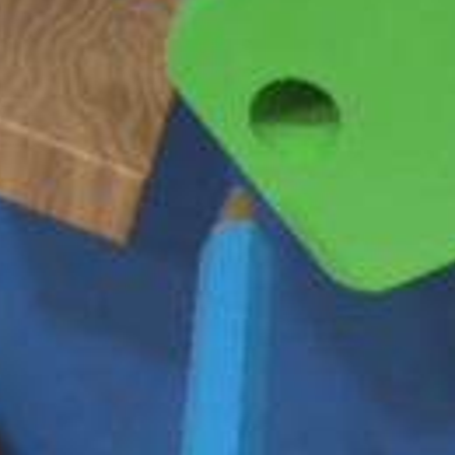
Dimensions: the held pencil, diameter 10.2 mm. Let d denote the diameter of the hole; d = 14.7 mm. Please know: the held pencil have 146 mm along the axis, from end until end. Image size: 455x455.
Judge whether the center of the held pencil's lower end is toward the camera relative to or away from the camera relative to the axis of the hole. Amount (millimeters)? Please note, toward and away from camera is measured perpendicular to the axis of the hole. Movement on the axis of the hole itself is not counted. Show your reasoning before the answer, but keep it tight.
Leading end at (241, 179), hole at (294, 120)
Gap along the axis ≈ 12.0 mm
Pushed straight in, it lands at (257, 121)
Its miss has a component of 12.0 px away from the camera
Scale that way ≈ 5.53 px/mm
Offset = 12.0 / 5.53 = 2.2 mm
Answer: Away, 2.2 mm
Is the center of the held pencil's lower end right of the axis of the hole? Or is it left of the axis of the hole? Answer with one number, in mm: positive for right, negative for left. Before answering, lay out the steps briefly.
Leading end at (241, 179), hole at (294, 120)
Gap along the axis ≈ 12.0 mm
Pushed straight in, it lands at (257, 121)
Its miss has a component of 36.2 px left
Scale that way ≈ 6.48 px/mm
Offset = 36.2 / 6.48 = 5.6 mm
Answer: -5.6
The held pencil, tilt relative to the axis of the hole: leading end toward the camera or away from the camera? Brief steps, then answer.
If it were straight, the held pencil would be seen about 44° from end-on
It's seen about 26° from end-on
Its back end leans 44 - 26 = 18° toward the camera, so its leading end points away from the camera
Answer: Away
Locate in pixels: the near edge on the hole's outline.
(306, 80)
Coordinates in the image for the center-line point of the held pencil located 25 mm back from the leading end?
(235, 266)
